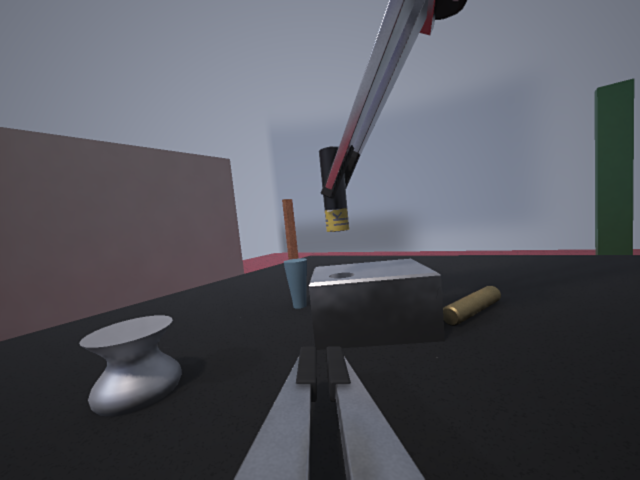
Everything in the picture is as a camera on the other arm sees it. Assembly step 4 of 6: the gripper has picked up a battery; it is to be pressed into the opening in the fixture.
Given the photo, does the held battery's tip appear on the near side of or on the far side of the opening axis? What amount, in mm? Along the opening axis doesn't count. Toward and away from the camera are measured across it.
Hard to tell from this view: probably between 8.0 mm to the near side and 5.0 mm to the far side. A closer look or another angle would help.
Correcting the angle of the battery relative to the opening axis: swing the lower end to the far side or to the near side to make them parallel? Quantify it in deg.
0°
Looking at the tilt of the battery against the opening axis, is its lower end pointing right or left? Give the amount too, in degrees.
0°
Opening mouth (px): (341, 275)
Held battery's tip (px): (338, 230)
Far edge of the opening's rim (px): (341, 272)
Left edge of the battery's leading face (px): (326, 232)
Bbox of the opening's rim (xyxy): [329, 272, 354, 278]
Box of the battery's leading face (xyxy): [326, 229, 349, 232]
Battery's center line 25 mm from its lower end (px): (334, 190)
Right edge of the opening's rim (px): (354, 274)
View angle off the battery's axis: 87°
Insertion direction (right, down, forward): [0.10, 0.99, 0.09]
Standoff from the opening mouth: 28.2 mm
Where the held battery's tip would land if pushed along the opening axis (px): (342, 275)
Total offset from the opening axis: 0.7 mm
